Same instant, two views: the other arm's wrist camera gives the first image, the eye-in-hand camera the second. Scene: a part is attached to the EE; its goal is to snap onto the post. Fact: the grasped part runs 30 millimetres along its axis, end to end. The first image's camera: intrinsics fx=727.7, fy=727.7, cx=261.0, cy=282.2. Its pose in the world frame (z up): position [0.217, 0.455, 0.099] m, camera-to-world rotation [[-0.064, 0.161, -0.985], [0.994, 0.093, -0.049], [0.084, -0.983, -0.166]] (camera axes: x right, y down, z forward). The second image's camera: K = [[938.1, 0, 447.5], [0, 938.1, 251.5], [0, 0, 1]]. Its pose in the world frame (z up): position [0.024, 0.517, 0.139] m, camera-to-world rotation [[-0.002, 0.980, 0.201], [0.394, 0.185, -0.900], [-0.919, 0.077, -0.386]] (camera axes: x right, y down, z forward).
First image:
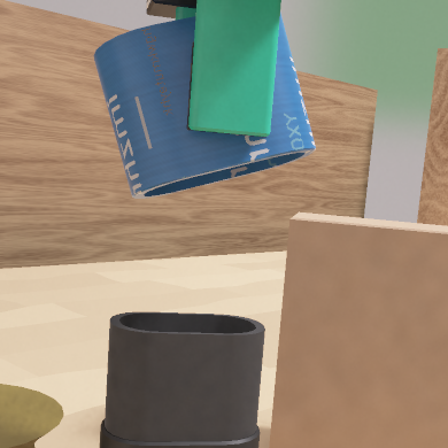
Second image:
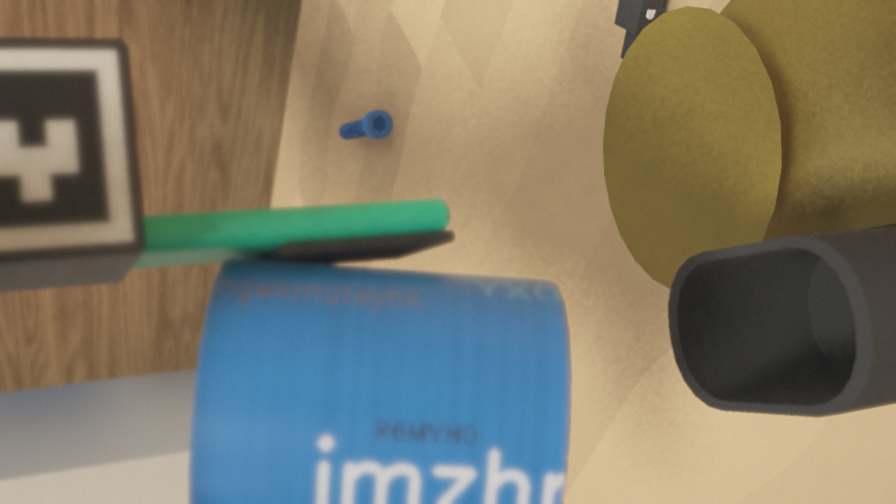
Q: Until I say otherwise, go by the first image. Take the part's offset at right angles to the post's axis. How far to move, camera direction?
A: 4.2 mm away from the camera.
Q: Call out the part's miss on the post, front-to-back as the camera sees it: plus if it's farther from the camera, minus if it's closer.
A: -4.2 mm
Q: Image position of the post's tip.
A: (188, 322)
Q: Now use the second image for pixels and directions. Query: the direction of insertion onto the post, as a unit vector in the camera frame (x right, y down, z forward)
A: [0.92, -0.08, 0.39]
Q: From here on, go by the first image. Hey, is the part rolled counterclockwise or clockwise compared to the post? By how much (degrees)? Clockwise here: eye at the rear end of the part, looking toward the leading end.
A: clockwise, 1°
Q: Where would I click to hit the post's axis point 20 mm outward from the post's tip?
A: (194, 235)
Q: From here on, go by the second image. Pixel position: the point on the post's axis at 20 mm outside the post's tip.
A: (615, 348)
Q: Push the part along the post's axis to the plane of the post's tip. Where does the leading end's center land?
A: (790, 371)
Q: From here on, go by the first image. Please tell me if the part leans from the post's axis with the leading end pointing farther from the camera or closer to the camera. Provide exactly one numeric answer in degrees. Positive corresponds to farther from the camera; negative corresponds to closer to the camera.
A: -8
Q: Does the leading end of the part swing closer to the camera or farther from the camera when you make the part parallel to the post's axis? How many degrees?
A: farther, 8°
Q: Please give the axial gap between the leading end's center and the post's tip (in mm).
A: 34.2 mm
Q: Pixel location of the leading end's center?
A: (224, 174)
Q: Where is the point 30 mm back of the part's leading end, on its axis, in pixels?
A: (188, 38)
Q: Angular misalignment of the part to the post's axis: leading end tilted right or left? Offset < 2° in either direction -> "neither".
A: right
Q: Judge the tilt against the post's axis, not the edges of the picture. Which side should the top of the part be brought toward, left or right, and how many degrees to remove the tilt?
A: Right, 19°
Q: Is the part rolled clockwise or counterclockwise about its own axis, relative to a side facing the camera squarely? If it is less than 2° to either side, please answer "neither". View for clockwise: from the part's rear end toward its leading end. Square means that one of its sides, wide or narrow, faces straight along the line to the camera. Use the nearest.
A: counterclockwise
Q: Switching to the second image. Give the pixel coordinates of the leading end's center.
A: (529, 413)
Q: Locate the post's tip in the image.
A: (755, 328)
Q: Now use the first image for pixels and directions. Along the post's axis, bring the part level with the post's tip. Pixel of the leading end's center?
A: (213, 328)
